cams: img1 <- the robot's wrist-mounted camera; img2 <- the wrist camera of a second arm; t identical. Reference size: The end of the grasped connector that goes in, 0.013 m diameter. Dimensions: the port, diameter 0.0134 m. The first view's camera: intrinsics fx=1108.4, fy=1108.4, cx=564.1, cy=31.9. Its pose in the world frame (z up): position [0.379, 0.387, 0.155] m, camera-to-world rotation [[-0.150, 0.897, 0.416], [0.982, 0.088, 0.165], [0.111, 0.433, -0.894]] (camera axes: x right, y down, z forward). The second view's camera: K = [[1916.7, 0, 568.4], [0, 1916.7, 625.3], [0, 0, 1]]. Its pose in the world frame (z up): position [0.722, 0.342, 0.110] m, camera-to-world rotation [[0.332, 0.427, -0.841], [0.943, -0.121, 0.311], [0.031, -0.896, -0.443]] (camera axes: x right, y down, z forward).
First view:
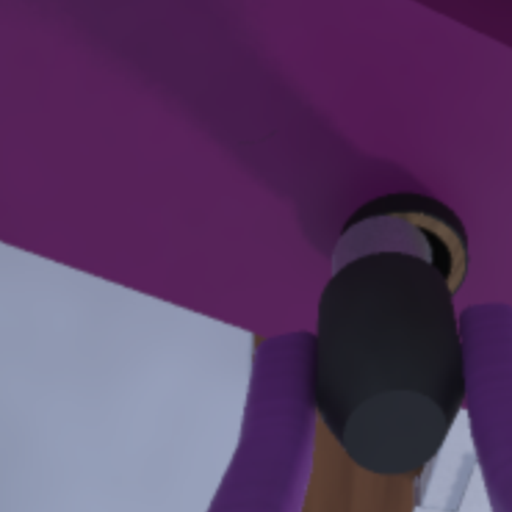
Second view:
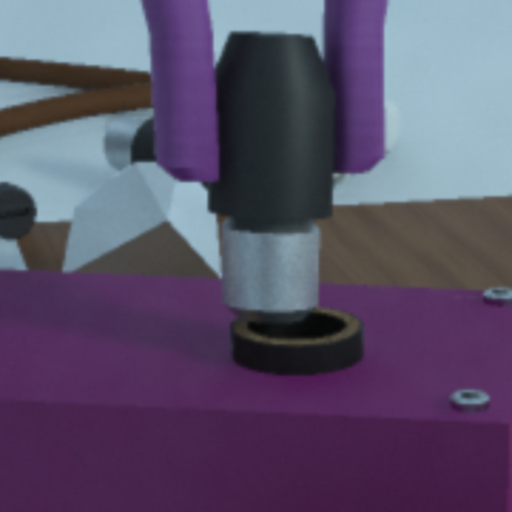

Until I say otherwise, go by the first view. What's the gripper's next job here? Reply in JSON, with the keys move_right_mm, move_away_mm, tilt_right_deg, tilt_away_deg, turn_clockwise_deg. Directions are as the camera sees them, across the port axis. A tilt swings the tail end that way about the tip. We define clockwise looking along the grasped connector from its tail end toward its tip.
{"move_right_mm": 3.1, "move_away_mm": 2.5, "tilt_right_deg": -4, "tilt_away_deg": 6, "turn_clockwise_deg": 0}
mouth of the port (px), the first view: [403, 264]
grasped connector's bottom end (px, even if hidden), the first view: [381, 251]
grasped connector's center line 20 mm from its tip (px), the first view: [388, 338]
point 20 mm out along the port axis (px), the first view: [400, 366]
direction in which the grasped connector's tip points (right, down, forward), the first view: [-0.19, -0.34, 0.92]
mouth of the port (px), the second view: [296, 325]
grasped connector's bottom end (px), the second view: [269, 317]
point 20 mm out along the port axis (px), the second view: [292, 177]
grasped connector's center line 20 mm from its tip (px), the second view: [270, 166]
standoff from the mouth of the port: 0.7 mm
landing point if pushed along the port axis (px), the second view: [270, 321]
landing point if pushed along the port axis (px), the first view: [381, 248]
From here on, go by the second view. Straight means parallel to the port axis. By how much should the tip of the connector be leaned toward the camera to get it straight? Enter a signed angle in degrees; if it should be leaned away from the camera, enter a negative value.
-7°
